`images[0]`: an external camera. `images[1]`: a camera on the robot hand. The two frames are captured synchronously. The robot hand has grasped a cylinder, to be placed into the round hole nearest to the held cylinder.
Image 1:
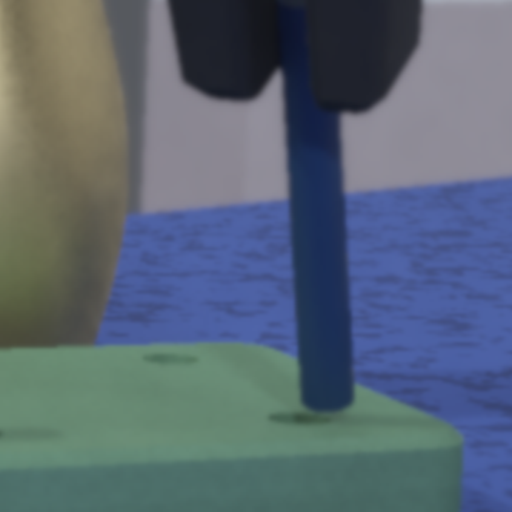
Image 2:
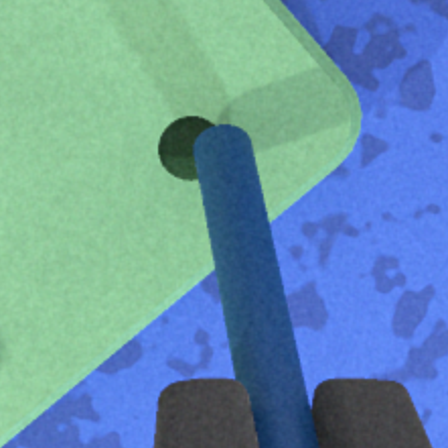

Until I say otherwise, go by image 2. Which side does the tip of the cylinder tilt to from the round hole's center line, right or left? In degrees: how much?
left, 2°
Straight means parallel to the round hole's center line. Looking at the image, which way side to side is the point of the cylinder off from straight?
Left
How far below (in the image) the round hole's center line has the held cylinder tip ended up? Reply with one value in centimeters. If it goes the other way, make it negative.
-0.04
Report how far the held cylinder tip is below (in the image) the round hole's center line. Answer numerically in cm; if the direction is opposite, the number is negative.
-0.04
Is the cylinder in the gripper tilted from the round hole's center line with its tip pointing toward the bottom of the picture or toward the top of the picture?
up
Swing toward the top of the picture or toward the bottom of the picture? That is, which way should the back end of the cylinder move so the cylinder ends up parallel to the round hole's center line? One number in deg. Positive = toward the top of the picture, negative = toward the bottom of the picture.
23
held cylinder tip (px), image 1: [327, 397]
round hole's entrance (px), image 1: [299, 418]
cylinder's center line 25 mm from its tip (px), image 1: [313, 133]
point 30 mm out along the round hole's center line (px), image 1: [314, 61]
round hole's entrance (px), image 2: [191, 148]
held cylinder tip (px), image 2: [222, 148]
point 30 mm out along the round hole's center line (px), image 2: [233, 243]
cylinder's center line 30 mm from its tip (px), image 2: [274, 404]
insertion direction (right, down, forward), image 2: [0.03, -0.22, 0.98]
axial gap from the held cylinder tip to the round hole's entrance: 0.19 cm
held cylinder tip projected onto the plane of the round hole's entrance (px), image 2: [220, 143]
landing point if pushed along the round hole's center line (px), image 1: [326, 420]
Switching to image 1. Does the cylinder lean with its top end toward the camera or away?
toward
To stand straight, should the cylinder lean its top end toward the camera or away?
away
